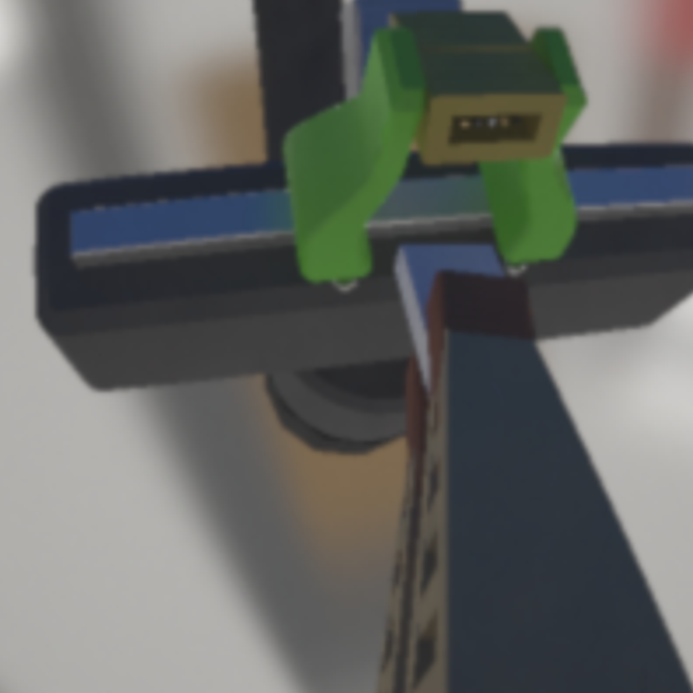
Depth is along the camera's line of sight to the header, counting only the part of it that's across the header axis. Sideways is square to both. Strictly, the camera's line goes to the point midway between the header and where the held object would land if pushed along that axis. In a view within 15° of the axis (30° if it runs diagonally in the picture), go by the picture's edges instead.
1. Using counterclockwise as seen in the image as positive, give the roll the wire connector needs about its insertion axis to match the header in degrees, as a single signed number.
5
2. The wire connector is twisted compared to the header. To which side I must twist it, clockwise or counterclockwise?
Counterclockwise
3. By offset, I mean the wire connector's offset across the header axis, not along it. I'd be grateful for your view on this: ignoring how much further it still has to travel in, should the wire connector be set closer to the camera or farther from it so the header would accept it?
closer
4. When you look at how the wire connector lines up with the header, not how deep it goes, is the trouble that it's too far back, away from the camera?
Yes
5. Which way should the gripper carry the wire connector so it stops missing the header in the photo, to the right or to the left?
It should carry it to the right.
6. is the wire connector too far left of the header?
yes
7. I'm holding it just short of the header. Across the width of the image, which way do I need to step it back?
To the right.
